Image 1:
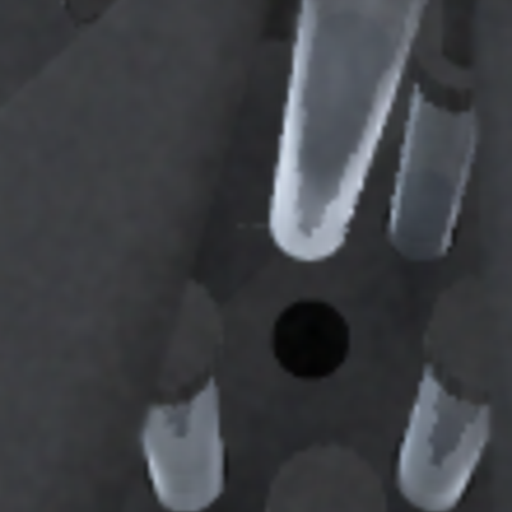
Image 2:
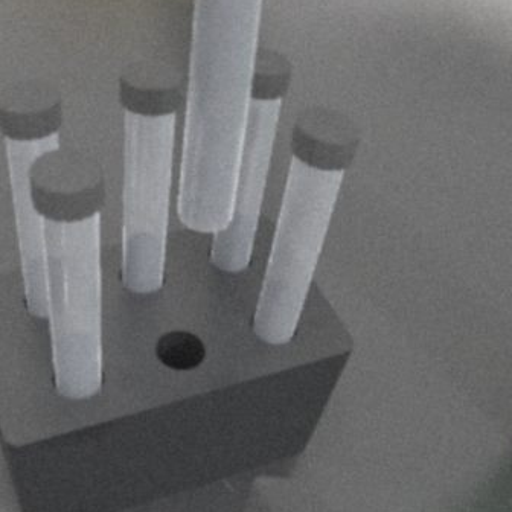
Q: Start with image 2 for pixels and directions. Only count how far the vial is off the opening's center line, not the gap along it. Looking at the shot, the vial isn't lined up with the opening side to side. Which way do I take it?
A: Left

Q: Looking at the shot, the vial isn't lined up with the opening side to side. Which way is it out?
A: Right

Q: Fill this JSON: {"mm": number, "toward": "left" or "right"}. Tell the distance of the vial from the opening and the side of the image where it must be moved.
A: {"mm": 0.9, "toward": "left"}

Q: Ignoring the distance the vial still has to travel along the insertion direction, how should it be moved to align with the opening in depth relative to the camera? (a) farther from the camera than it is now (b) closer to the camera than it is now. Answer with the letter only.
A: a

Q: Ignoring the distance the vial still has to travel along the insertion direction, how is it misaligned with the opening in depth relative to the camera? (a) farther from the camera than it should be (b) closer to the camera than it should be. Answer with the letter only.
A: b

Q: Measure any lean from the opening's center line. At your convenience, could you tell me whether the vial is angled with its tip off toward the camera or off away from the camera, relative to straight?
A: Toward

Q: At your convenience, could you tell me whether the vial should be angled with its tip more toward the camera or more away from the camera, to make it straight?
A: Away
